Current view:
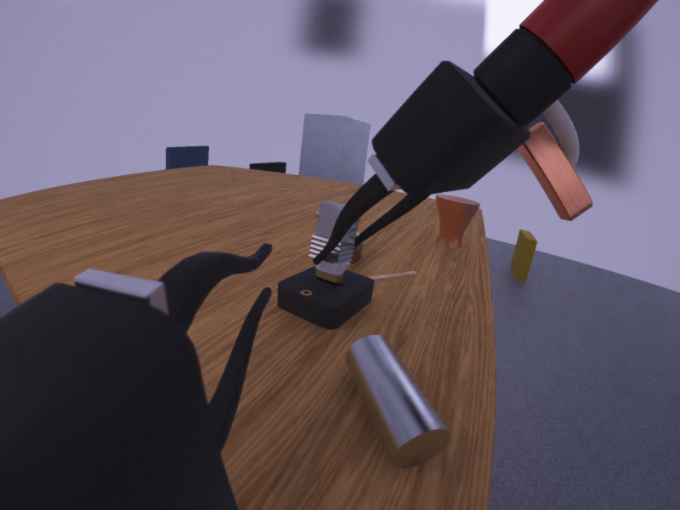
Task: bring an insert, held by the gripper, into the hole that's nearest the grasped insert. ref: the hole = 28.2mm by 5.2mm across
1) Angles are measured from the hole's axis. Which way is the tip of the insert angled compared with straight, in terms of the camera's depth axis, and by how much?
Toward the camera, 5.9°
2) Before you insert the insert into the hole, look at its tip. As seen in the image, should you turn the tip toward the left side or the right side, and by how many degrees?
The right side, 4.0 degrees
